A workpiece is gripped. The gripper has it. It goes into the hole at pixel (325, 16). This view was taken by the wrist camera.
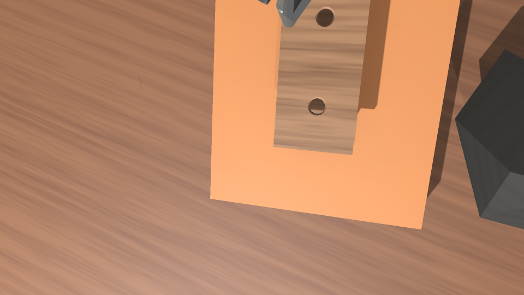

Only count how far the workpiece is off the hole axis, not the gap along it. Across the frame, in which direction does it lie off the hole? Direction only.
left
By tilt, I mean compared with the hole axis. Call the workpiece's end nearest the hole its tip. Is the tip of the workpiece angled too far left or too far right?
Too far left
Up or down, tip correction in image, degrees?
Up 2°
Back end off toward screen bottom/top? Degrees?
Toward screen top, 2°
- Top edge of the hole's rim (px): [325, 8]
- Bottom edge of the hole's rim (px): [324, 25]
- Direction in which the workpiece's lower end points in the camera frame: [0.13, -0.17, 0.98]
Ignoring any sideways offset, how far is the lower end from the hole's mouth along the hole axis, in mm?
Unclear when looking along the axis: probably 0 to 12 mm. A look from the side would settle it.
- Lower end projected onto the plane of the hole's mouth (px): [289, 21]
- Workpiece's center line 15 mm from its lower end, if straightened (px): [281, 13]
